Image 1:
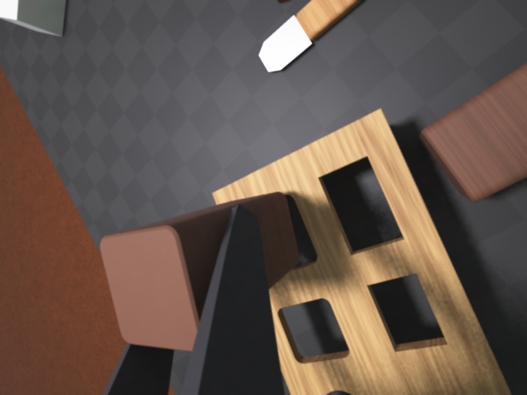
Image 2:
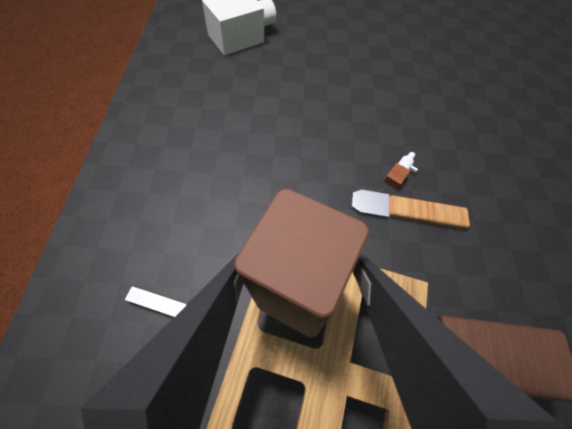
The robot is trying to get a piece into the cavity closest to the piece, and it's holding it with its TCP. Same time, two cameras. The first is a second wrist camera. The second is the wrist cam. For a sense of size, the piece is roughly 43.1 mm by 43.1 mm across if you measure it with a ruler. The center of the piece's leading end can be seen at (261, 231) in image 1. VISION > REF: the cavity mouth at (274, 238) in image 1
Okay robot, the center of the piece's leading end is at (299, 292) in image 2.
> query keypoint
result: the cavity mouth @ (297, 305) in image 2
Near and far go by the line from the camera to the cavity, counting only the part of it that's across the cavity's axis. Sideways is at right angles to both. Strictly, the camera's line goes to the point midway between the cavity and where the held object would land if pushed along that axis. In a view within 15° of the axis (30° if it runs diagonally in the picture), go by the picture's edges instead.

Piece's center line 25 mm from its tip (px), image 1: (237, 243)
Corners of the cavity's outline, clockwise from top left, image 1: (233, 217), (291, 191), (320, 262), (258, 281)
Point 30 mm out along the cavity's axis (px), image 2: (302, 296)
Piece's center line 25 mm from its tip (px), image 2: (299, 282)
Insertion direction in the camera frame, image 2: [-0.06, 0.45, 0.89]
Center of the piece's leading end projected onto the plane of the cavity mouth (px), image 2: (297, 295)
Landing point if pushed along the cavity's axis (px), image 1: (267, 228)
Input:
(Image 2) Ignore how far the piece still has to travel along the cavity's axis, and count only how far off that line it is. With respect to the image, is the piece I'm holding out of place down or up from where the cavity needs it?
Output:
up
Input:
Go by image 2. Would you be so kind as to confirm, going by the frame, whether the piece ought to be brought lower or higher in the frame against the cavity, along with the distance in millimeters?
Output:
Lower, 7.1 mm
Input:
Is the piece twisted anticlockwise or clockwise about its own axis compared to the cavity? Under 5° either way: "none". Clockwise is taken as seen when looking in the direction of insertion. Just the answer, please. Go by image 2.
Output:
Clockwise
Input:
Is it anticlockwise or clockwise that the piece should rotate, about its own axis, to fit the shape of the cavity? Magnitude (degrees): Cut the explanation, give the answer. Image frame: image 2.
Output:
12° anticlockwise
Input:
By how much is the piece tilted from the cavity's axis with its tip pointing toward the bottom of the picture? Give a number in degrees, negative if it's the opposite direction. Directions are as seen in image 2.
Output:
0
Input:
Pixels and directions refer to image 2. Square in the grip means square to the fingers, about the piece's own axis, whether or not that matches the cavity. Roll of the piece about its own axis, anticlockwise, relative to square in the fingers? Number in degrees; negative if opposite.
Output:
-27
